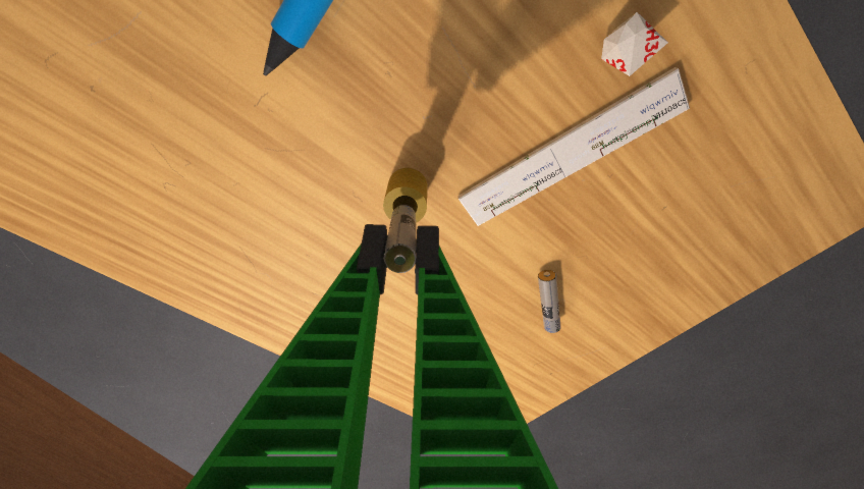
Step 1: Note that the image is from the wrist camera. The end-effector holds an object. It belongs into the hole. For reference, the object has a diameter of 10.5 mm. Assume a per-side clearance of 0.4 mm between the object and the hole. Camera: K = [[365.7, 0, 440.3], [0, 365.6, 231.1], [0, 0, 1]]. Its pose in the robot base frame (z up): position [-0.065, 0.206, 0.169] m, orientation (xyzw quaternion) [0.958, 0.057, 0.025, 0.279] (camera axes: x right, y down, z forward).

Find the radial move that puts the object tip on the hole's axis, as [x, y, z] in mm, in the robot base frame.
[0.0, -0.1, 0.0]
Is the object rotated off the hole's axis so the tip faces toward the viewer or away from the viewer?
away
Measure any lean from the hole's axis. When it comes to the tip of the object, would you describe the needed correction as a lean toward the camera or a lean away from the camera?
Toward
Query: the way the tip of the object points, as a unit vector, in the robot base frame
[-0.02, -0.21, -0.98]
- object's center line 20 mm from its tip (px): (402, 232)
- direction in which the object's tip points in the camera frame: [-0.07, -0.35, 0.93]
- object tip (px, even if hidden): (403, 216)
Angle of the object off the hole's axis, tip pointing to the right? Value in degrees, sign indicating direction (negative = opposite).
-0.8
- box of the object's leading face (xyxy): [392, 205, 415, 227]
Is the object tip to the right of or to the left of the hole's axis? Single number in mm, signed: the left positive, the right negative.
0.0
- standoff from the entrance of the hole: 8.9 mm
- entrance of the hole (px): (405, 206)
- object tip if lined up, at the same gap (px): (403, 216)
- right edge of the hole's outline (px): (417, 208)
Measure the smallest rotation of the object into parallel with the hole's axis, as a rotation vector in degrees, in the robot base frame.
[12, -1, 0]
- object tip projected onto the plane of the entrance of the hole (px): (405, 206)
